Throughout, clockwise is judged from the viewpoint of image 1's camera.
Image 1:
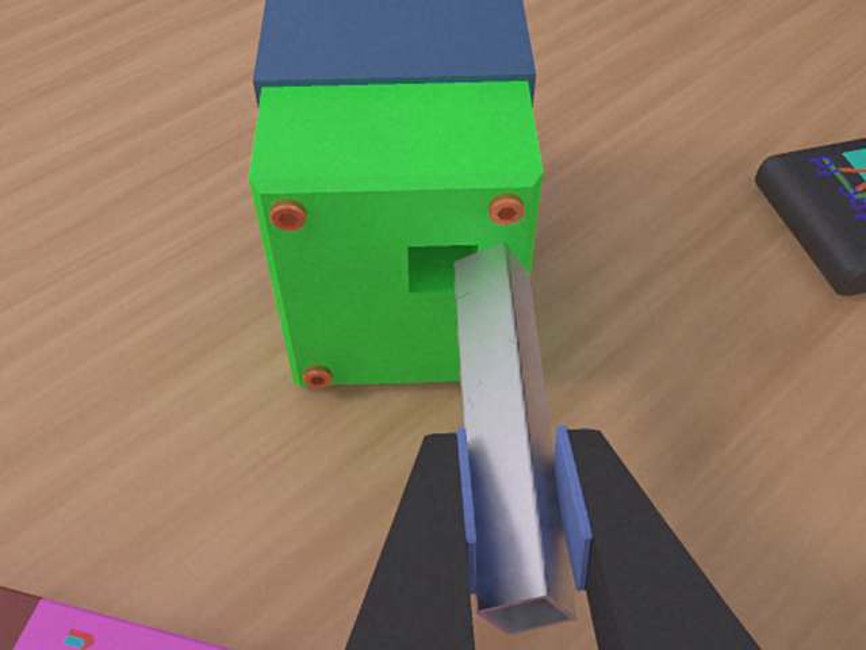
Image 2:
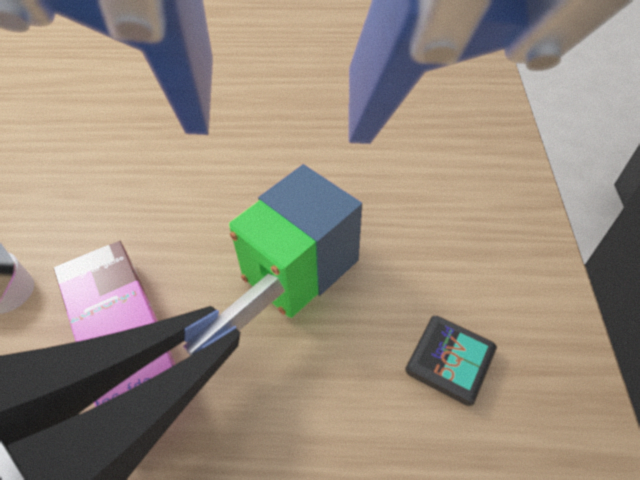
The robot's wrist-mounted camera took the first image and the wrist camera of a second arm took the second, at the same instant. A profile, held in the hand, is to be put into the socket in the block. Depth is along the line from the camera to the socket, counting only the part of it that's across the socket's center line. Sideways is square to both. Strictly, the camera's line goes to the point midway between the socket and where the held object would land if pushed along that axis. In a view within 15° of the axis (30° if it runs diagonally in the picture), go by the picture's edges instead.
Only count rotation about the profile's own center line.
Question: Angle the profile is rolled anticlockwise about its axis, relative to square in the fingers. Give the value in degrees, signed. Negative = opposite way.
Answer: 29
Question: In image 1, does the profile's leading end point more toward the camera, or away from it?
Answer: away
